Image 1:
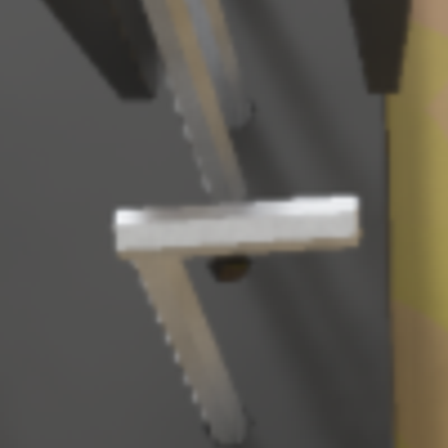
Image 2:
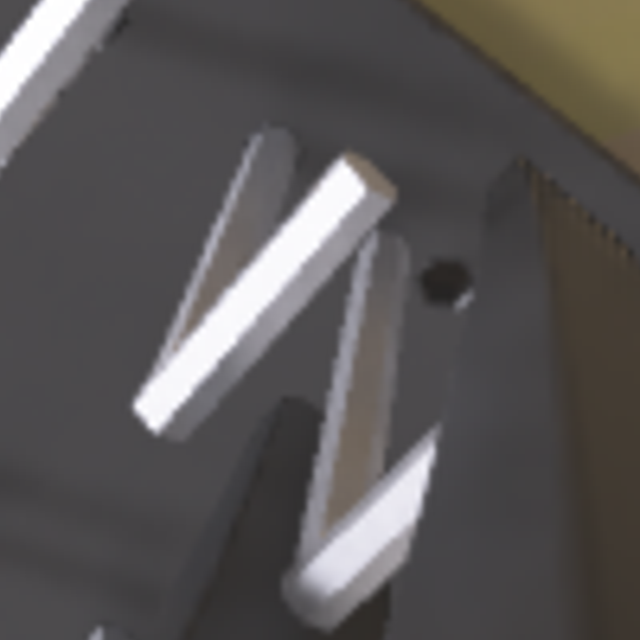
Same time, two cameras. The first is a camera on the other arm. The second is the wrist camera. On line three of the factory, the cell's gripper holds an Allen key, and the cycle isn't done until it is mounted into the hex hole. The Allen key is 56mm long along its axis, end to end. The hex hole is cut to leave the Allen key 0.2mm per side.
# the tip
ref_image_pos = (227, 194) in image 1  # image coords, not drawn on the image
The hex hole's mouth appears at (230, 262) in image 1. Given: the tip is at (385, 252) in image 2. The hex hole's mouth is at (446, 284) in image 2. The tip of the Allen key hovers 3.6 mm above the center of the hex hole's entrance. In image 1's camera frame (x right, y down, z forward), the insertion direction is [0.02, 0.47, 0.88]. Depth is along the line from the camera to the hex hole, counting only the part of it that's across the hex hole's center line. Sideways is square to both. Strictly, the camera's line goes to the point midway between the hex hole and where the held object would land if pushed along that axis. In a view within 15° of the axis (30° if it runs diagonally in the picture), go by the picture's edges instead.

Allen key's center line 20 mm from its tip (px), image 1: (198, 108)
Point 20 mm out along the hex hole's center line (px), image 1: (201, 182)
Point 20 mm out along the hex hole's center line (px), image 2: (438, 381)
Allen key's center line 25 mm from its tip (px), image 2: (364, 376)
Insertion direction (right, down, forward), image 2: [0.05, -0.21, 0.98]
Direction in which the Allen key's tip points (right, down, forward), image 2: [0.05, -0.21, 0.98]
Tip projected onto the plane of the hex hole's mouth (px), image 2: (387, 237)
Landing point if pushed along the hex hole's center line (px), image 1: (232, 208)
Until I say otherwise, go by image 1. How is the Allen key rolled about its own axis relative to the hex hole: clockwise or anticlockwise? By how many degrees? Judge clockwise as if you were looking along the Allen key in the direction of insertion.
Can't tell exactly from this view: somewhere between 22 degrees clockwise and 8 degrees anticlockwise. A closer look or another angle would help.
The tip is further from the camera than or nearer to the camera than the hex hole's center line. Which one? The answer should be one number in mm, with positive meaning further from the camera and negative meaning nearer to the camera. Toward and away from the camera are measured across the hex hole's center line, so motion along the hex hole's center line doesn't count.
+6
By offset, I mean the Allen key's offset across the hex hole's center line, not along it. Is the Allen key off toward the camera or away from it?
away
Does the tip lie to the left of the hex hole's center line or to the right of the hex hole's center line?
Right
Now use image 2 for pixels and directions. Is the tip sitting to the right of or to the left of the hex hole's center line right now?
Left
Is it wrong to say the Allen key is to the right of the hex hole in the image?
Yes
